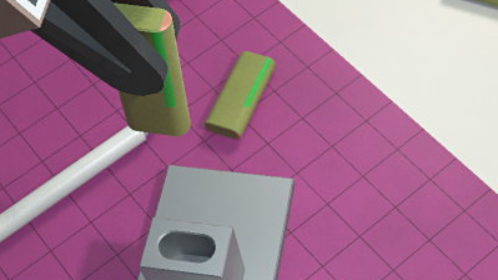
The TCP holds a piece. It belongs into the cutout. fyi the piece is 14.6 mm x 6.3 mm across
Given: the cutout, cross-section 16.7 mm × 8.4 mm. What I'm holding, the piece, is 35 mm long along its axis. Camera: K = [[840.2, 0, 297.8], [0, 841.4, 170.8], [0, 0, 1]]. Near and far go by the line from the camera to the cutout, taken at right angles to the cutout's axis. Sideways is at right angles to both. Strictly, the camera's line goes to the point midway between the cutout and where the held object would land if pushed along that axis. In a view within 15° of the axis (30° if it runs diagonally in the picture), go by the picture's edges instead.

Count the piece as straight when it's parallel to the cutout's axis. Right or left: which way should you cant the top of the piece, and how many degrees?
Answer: Left, 4.5 degrees

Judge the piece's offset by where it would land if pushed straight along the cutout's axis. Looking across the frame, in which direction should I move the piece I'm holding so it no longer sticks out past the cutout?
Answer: To the left.
